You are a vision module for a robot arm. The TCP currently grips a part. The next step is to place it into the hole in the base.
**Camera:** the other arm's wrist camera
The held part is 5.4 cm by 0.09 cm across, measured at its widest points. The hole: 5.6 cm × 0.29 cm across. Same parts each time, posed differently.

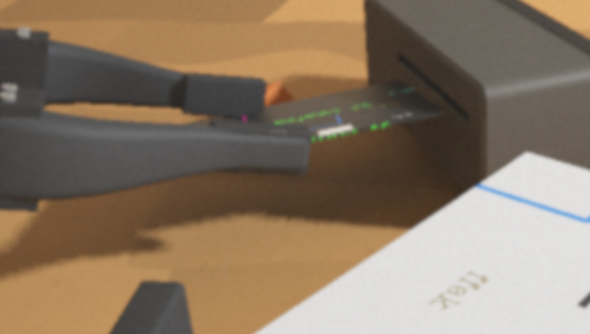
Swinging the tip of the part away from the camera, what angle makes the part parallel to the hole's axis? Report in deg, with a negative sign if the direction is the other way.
7
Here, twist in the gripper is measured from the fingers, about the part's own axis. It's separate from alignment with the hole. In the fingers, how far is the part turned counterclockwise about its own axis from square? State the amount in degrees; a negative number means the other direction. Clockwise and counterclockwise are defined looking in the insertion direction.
6
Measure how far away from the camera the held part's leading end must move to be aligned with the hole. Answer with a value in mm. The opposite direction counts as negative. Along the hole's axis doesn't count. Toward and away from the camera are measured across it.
1.6
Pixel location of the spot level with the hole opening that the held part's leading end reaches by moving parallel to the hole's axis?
(433, 93)

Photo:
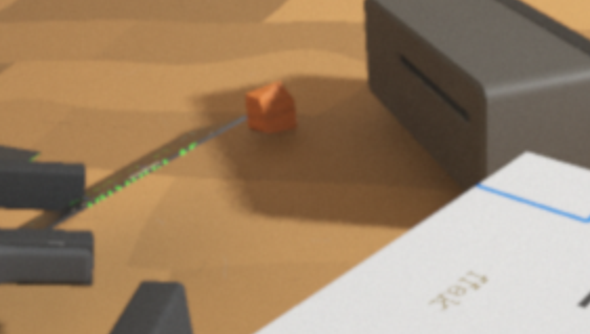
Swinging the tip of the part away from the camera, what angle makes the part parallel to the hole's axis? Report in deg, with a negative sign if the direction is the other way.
-14
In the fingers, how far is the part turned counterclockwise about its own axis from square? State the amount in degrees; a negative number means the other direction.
21
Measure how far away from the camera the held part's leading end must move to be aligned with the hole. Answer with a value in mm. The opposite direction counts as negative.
-2.9
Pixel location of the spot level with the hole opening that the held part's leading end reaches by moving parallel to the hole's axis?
(427, 86)

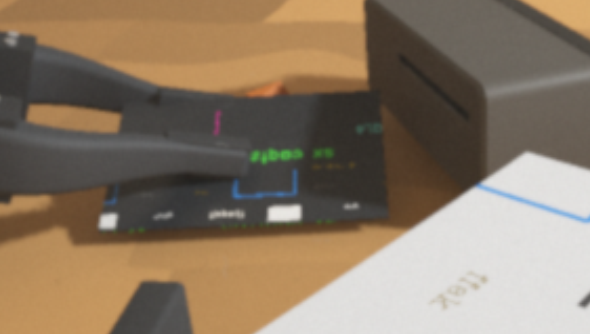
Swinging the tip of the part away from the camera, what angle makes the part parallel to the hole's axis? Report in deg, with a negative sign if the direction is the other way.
15
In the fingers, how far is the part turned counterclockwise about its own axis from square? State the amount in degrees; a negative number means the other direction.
-21
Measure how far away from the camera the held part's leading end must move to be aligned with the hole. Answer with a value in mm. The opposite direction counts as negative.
-7.8
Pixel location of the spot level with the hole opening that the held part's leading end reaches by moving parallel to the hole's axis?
(432, 140)

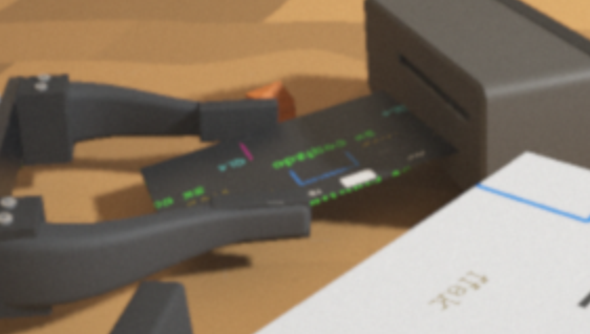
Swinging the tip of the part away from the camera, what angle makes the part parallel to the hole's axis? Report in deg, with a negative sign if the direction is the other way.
-1
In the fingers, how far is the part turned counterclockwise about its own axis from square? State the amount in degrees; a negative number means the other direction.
0
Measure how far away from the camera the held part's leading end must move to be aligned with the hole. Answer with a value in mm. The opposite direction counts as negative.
-9.6
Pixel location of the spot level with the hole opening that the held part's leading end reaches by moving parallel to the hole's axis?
(425, 117)

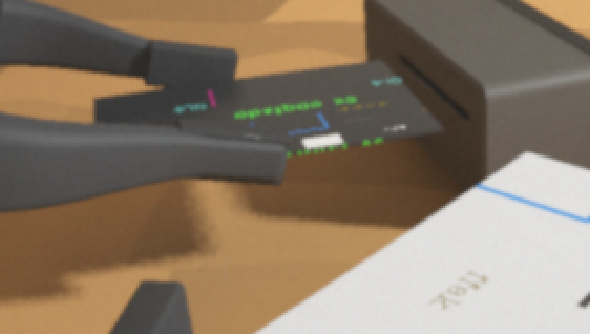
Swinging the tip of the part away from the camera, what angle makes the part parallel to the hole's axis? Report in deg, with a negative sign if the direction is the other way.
2
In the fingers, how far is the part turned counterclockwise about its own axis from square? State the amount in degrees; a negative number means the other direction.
0
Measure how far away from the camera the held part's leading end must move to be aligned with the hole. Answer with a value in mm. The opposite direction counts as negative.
25.4
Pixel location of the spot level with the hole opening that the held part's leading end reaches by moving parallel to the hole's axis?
(461, 83)

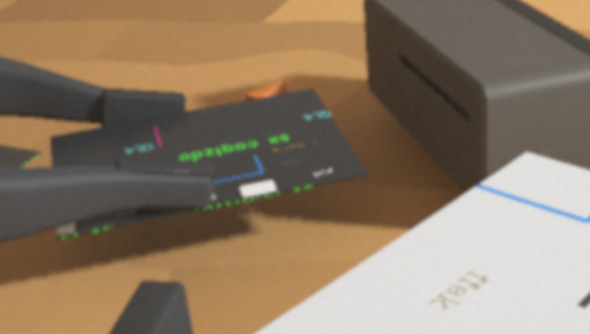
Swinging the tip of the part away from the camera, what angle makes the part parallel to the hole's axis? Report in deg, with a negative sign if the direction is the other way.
0
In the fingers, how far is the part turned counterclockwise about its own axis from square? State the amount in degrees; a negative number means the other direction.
-6
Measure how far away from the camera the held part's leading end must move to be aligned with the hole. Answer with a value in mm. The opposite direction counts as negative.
-3.7
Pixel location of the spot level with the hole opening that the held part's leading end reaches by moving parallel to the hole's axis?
(431, 110)

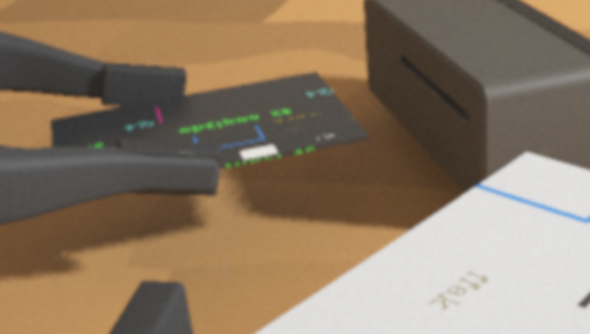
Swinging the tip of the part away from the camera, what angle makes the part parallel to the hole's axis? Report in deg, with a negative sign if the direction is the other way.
0
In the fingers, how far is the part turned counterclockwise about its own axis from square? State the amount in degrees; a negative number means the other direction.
0
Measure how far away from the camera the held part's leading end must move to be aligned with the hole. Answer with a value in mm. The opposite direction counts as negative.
0.0
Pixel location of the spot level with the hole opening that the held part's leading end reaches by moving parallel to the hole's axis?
(430, 86)

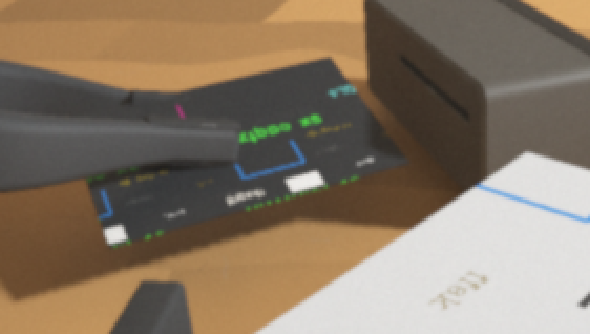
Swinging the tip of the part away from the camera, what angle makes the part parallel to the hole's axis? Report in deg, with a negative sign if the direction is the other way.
-7
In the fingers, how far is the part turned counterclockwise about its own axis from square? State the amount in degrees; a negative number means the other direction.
-23
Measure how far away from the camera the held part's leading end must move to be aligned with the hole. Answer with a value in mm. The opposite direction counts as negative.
-1.3
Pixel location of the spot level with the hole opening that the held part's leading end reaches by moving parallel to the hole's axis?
(430, 95)
